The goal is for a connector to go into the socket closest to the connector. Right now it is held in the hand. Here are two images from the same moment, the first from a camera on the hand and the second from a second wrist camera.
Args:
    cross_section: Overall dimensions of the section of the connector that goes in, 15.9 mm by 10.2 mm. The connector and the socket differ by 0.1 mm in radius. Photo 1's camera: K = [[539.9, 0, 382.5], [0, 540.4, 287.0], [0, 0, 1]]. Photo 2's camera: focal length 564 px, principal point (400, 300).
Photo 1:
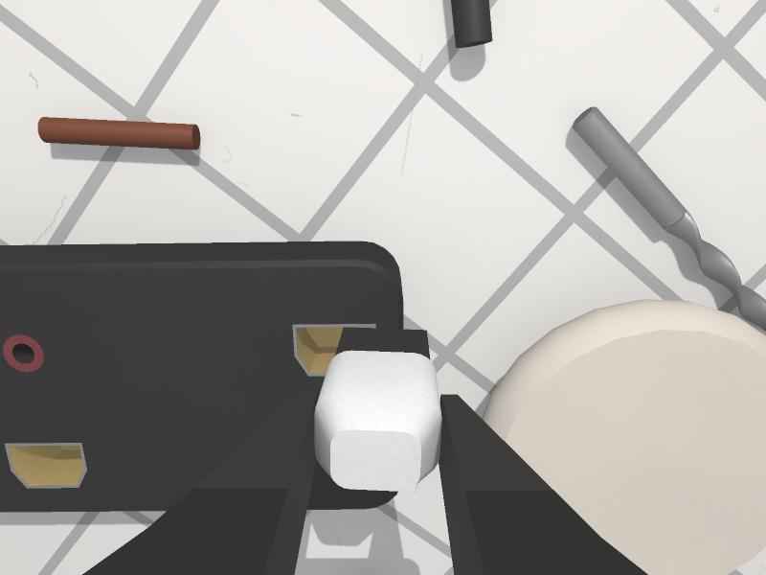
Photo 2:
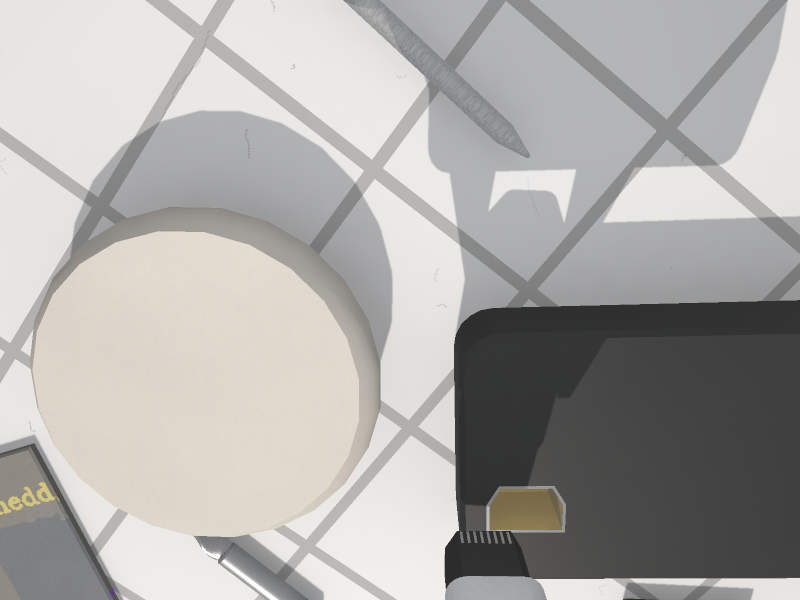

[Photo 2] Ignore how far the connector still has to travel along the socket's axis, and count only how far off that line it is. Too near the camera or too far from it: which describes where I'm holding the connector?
Too far from it.

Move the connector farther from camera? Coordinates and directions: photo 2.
No

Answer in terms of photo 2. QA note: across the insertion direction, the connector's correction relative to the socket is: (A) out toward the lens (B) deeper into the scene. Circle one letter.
A

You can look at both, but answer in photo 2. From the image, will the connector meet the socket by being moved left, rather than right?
No

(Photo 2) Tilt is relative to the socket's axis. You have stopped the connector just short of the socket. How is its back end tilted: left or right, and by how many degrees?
Right, 2°

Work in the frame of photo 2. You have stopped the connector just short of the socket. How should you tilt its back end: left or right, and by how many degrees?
Left, 2°

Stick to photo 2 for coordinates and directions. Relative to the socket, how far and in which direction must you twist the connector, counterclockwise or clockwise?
Twist it 2° counterclockwise.

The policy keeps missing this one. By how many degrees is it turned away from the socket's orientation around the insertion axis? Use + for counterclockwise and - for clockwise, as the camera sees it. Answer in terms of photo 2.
-2°

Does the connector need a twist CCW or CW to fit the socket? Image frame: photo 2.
It needs a 2° twist CCW.
